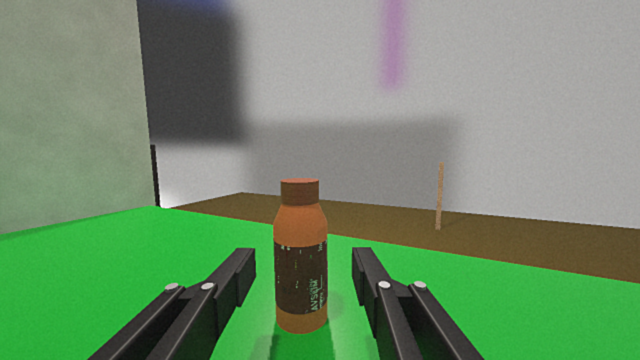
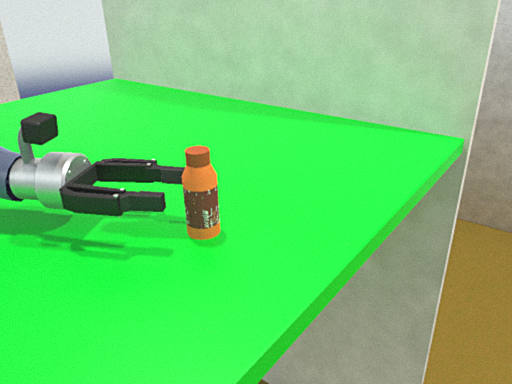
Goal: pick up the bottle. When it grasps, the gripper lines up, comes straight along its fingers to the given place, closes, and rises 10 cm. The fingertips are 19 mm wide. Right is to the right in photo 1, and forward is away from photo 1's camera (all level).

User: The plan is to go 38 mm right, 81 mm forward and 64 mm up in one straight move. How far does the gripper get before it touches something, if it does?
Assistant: About 27 mm
